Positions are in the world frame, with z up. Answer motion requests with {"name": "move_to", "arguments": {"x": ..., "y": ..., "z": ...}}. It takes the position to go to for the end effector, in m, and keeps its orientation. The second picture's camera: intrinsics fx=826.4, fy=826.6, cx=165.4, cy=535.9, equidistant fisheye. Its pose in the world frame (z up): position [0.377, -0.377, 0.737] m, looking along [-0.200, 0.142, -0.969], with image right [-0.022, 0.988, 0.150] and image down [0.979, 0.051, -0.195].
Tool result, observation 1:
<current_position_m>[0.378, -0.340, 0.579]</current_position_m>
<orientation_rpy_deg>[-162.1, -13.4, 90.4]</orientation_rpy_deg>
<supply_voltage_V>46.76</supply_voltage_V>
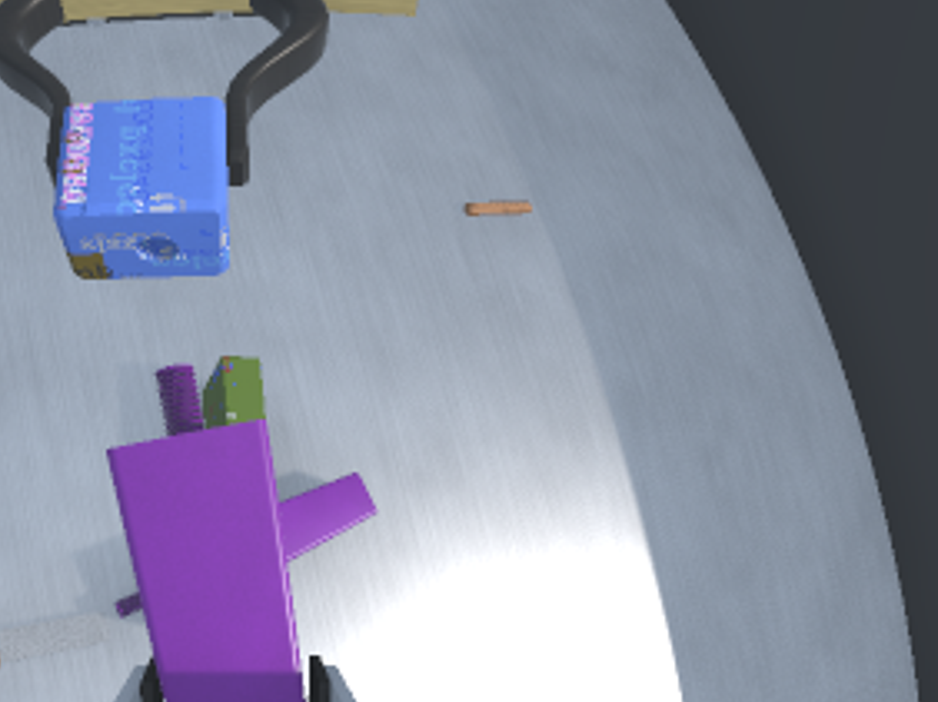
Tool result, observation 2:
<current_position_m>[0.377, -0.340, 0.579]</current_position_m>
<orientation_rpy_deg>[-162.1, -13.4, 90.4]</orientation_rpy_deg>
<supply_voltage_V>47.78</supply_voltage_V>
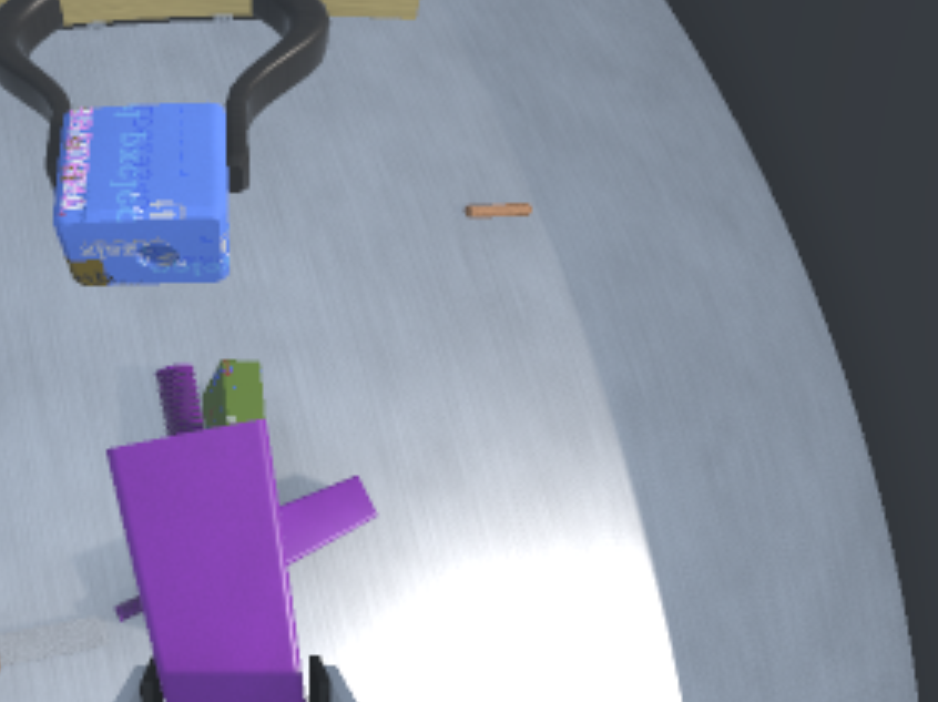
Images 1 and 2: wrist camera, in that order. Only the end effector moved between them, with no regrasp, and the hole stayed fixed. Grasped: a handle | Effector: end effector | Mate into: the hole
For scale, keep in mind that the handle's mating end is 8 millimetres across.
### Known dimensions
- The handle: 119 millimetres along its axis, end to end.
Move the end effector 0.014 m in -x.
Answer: {"name": "move_to", "arguments": {"x": 0.363, "y": -0.340, "z": 0.579}}
